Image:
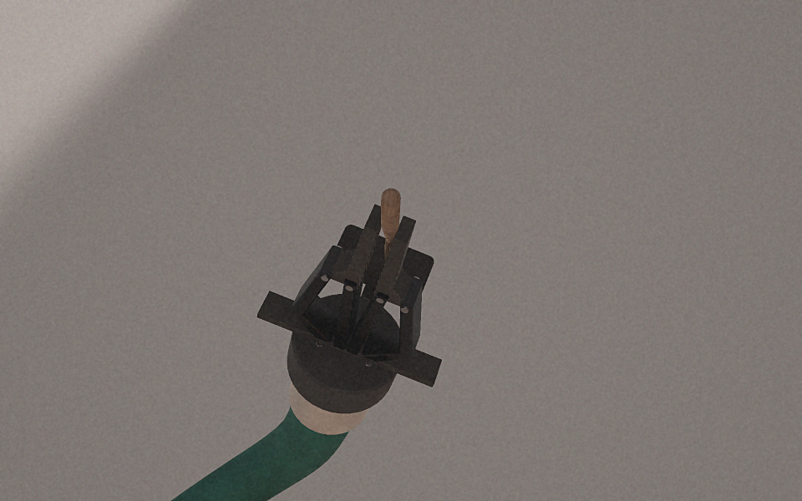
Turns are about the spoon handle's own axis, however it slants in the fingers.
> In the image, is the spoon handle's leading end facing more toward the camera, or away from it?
Toward

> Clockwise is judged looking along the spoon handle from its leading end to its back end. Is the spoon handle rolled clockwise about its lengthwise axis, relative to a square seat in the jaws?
No

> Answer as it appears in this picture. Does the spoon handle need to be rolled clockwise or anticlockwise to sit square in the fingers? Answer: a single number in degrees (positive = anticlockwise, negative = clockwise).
-17.6

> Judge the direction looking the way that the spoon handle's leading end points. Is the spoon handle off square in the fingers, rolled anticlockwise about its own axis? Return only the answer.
No
